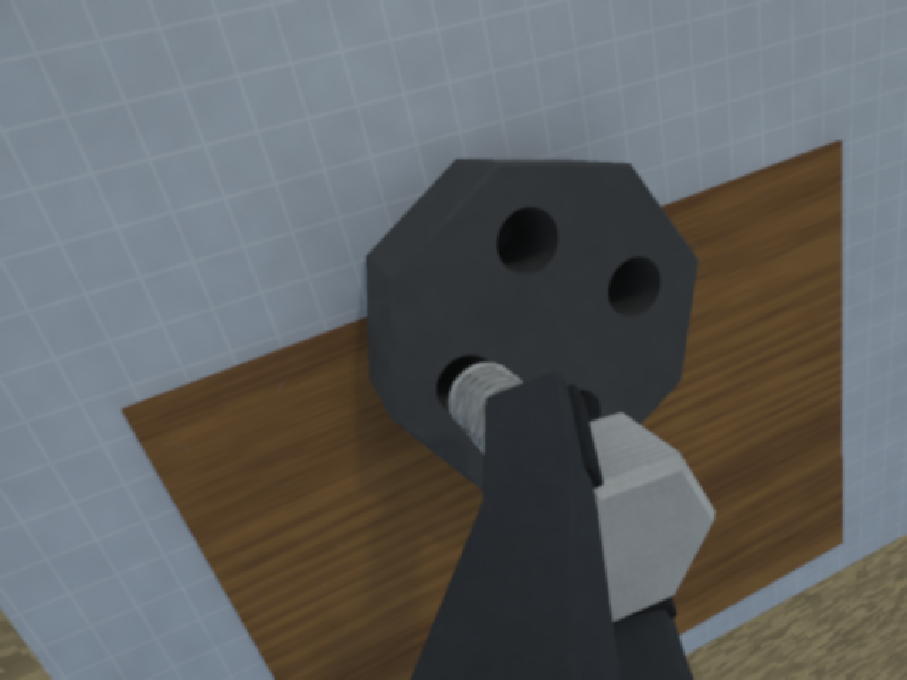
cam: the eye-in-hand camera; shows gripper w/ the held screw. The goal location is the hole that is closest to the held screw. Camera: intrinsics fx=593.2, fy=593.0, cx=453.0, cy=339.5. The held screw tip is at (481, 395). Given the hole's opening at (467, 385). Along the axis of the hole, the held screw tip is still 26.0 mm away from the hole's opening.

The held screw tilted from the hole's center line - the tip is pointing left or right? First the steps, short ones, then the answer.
Tip at (481, 395)
50 mm back along its center line: (587, 499)
If it were straight, that would be at (578, 495)
The difference has a component of 9.7 px right
At about 4.65 px/mm, that's 9.7 / 4.65 = 2.1 mm
Its rear end leans asin(2.1 / 50) = 2° that way, so its tip points left
=> Left
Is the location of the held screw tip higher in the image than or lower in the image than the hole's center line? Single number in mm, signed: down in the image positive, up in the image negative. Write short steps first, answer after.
Tip at (481, 395), hole at (467, 385)
Gap along the axis ≈ 26.0 mm
Pushed straight in, it lands at (449, 362)
Its miss has a component of 25.1 px up in the image
Scale that way ≈ 3.0 px/mm
Offset = 25.1 / 3.0 = 8.4 mm
=> -8.4
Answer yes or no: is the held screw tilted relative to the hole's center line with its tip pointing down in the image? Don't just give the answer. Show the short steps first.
Tip at (481, 395)
50 mm back along its center line: (587, 499)
If it were straight, that would be at (578, 495)
The difference has a component of 6.0 px down in the image
At about 4.5 px/mm, that's 6.0 / 4.5 = 1.3 mm
Its rear end leans asin(1.3 / 50) = 1° that way, so its tip points up in the image
=> No
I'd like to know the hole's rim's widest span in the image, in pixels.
65
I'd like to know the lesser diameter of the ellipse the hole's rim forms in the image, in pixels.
56
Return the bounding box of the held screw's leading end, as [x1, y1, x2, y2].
[449, 363, 511, 425]
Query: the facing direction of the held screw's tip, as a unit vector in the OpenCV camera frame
[-0.37, -0.32, 0.87]
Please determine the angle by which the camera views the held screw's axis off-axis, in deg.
35
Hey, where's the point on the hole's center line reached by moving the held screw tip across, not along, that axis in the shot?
(500, 420)
